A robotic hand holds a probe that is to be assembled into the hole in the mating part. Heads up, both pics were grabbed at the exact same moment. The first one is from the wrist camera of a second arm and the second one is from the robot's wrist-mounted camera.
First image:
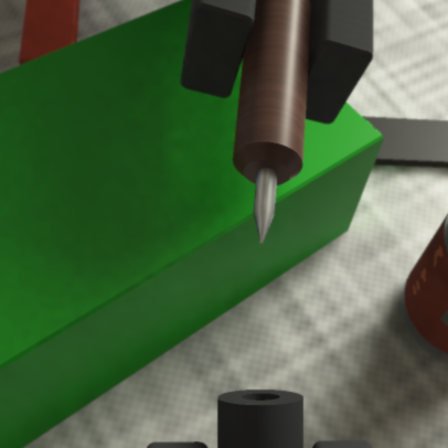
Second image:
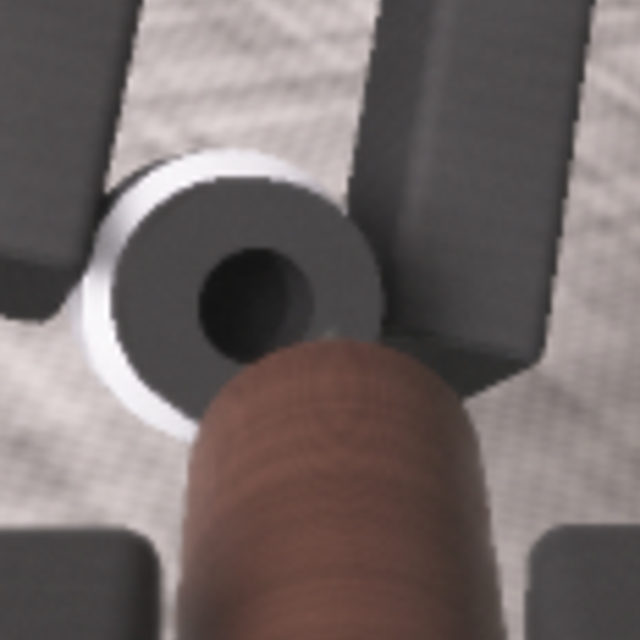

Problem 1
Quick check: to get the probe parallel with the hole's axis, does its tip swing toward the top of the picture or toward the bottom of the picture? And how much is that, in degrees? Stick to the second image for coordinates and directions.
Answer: 20° down

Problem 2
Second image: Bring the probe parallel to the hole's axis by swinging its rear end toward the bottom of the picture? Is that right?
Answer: no
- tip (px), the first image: (261,242)
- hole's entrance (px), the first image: (260,396)
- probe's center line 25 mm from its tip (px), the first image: (271,112)
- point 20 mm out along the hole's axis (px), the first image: (261,272)
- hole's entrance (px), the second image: (256,306)
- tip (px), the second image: (332,332)
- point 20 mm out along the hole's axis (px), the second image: (314,326)
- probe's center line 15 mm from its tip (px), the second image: (336,480)
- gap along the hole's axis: 0.0248 m
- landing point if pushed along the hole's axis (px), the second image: (256,306)
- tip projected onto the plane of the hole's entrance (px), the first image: (260,396)

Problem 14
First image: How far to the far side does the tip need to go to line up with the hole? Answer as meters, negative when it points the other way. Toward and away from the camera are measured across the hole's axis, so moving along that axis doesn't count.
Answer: 0.0000
